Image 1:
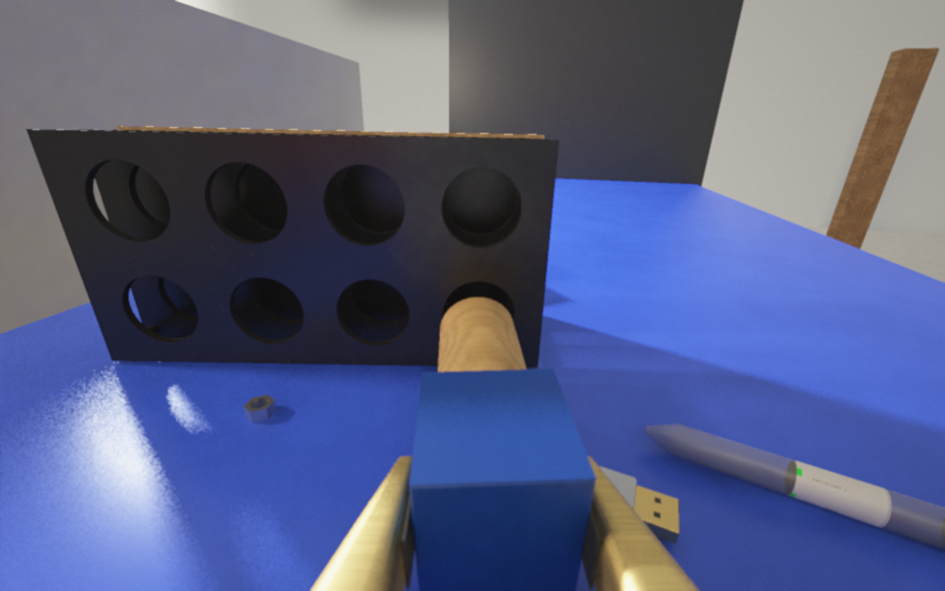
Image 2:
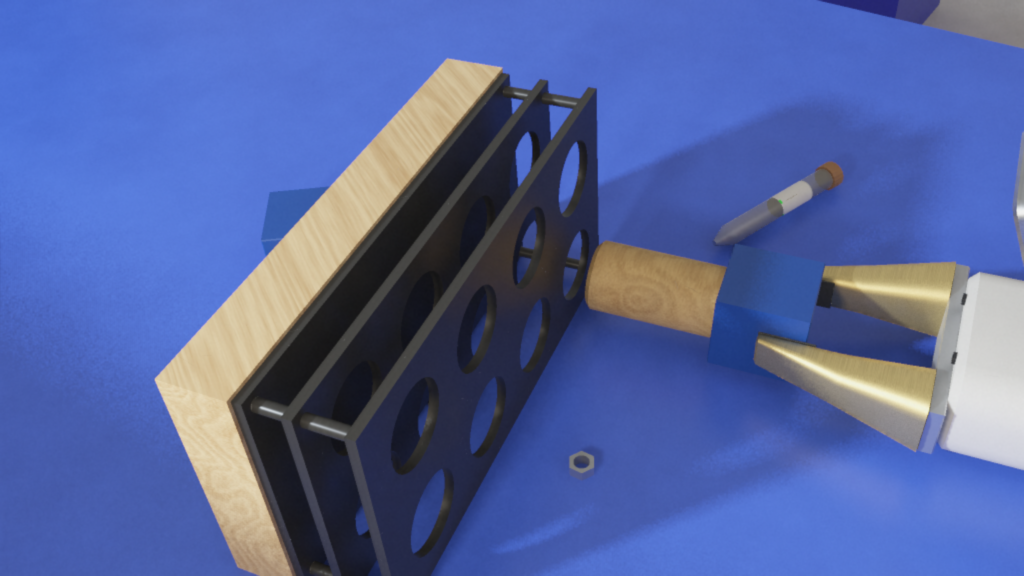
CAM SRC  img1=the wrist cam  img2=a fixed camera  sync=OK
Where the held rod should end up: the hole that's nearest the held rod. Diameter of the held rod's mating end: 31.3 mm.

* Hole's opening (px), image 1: (478, 315)
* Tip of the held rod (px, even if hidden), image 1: (476, 328)
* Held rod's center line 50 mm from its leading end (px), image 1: (485, 405)
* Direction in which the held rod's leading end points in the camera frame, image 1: [-0.04, -0.42, 0.91]
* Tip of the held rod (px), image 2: (594, 273)
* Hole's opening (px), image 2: (576, 264)
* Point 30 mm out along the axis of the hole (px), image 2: (640, 279)
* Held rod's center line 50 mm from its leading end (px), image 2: (705, 299)
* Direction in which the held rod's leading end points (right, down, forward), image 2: [-0.93, -0.22, 0.28]
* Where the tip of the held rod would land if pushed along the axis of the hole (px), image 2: (575, 269)
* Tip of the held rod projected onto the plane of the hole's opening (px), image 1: (476, 319)
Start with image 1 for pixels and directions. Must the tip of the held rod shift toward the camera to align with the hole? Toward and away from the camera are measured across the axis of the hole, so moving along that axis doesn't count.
Yes
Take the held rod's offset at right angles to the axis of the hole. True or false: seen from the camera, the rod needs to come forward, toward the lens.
True
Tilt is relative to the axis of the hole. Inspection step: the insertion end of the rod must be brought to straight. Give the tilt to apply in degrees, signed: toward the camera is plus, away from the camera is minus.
-3°
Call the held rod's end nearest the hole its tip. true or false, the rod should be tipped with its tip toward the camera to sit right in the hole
false
